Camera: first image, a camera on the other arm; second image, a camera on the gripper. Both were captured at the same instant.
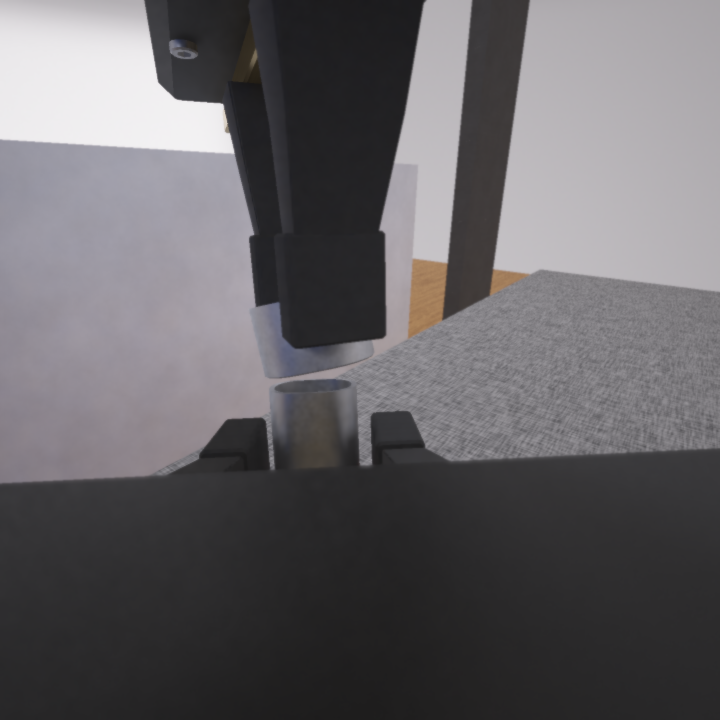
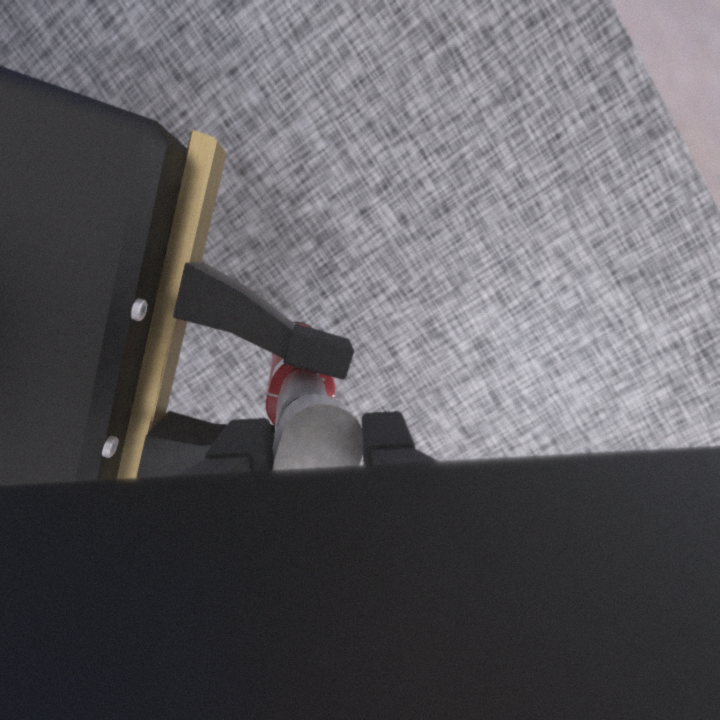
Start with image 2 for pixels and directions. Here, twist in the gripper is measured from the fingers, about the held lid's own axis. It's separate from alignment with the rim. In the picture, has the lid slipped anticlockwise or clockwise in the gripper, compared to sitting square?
clockwise
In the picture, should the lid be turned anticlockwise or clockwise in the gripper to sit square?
anticlockwise
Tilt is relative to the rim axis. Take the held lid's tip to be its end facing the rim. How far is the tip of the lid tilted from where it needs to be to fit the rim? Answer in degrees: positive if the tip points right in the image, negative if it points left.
-4°
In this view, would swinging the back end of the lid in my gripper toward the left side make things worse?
No
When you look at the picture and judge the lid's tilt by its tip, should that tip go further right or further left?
The tip should go further right.
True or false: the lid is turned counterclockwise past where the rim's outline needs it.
False
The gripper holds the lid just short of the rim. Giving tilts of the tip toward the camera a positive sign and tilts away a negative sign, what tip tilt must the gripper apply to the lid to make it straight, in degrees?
+9°
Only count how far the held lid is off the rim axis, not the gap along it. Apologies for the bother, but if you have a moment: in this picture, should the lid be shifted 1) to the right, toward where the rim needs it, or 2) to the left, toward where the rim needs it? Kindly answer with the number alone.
2
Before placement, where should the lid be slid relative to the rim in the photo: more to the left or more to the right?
It should be slid more to the left.
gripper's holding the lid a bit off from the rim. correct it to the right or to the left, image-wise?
to the left
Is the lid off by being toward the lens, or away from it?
Away from the lens, 2.4 mm.
